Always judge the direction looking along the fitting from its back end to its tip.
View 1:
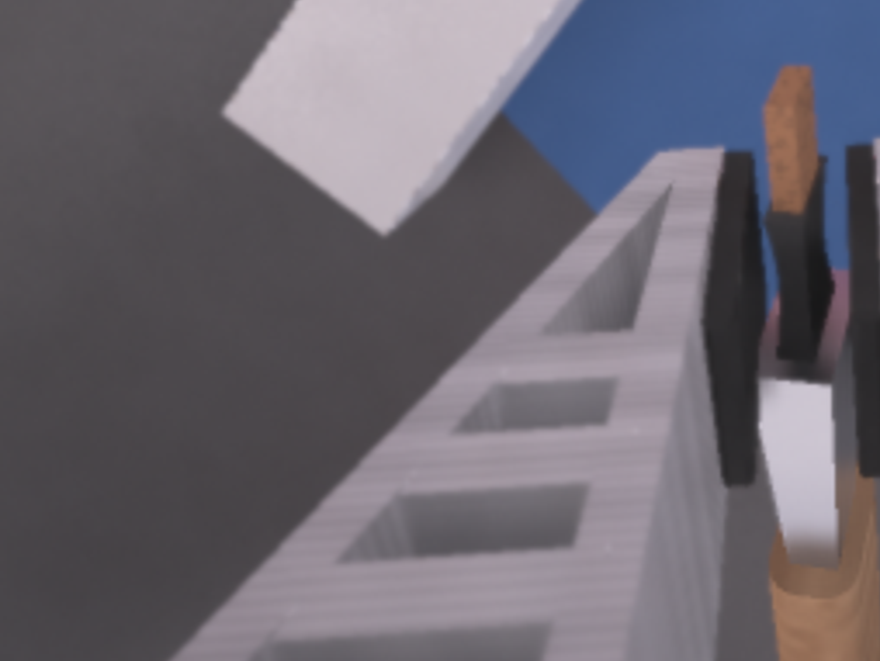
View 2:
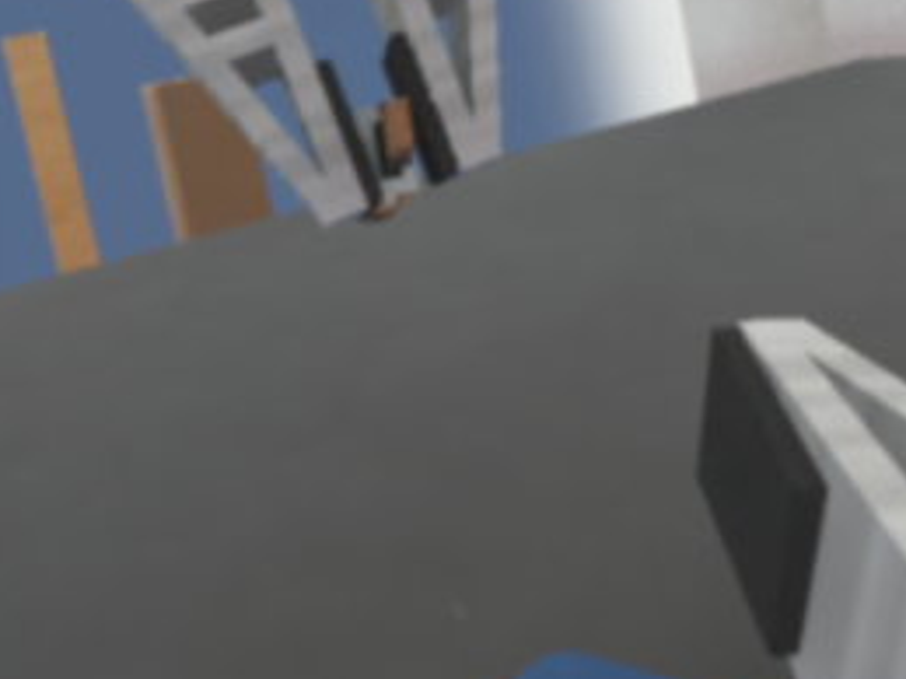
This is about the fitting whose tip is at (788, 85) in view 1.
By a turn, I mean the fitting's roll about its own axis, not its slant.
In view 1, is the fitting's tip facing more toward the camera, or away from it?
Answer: toward
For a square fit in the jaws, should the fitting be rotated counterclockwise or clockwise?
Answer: clockwise
